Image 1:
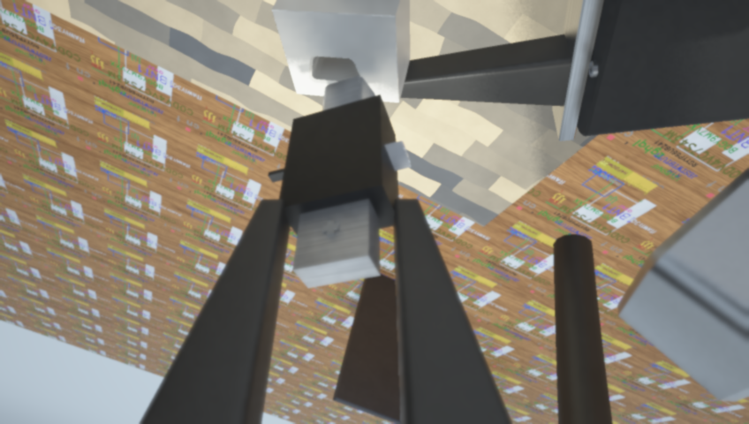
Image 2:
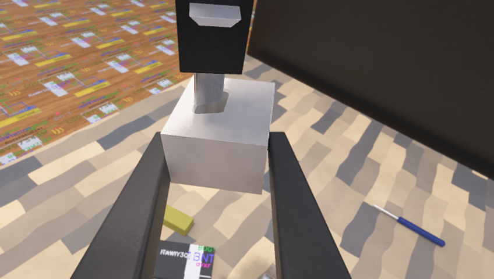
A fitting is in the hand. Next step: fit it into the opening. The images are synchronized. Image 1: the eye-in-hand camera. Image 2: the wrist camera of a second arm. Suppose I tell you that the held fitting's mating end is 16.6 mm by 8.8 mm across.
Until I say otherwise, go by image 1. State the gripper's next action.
Tilt the fitting's back end 9 degrees left and 12 degrees to the far side, pivoting on its tip. Roll it 14 degrees clockwise, as seen from its back end. Move the fitting 6 mm left and 3 mm to the far side. Then push it straight in.
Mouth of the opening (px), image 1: [334, 71]
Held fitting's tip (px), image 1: [347, 90]
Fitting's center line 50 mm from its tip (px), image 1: [340, 209]
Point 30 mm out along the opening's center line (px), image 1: [309, 138]
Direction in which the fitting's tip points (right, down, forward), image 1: [0.01, -0.77, 0.63]
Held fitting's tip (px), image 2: [208, 87]
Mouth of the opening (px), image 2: [213, 99]
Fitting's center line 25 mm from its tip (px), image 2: [211, 16]
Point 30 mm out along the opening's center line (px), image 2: [208, 12]
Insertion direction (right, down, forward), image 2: [-0.02, 0.75, 0.67]
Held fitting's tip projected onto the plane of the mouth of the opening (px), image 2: [209, 110]
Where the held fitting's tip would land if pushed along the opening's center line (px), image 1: [353, 71]
